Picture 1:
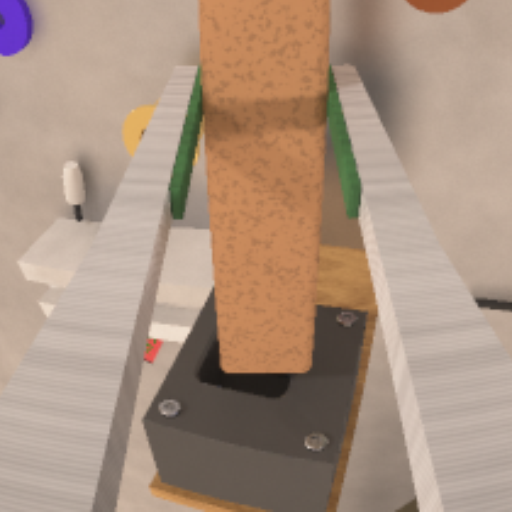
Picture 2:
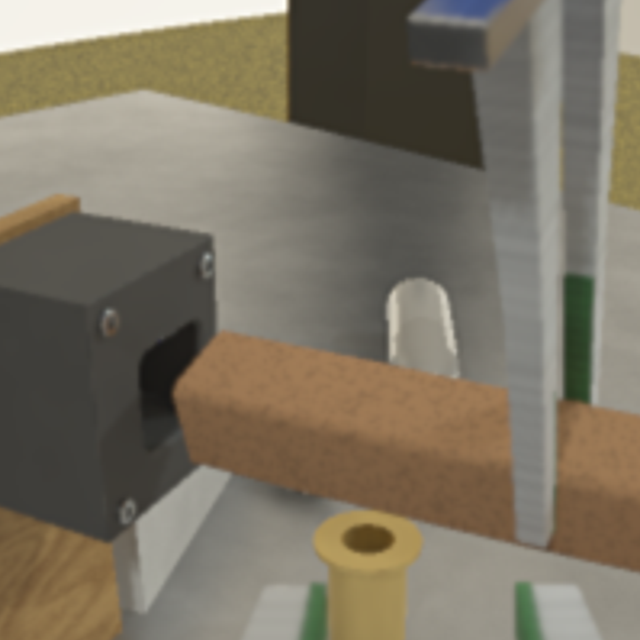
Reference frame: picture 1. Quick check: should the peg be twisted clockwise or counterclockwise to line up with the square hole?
clockwise
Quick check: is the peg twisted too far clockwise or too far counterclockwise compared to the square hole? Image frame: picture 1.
counterclockwise
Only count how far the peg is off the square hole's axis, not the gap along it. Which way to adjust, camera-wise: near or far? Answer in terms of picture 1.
Far.
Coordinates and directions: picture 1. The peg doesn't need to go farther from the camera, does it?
Yes, it does.
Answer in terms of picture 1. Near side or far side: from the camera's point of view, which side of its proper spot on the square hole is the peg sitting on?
Near side
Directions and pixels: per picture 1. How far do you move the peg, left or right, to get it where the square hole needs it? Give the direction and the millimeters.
4.0 mm left
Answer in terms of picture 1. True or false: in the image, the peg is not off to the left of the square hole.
True
